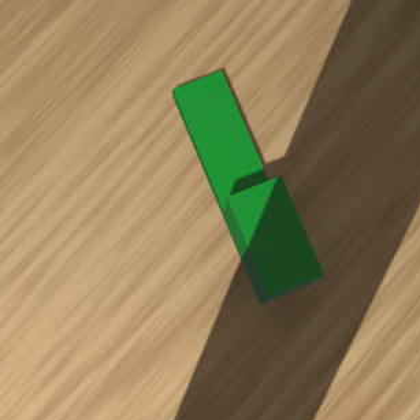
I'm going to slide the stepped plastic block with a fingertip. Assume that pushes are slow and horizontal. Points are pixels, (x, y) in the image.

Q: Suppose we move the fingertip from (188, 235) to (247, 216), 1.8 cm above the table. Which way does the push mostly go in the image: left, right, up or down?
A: right

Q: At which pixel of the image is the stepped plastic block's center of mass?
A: (256, 215)

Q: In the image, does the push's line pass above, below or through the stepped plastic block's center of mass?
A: Through it

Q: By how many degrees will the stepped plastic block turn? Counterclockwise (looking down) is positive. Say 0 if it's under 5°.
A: 0
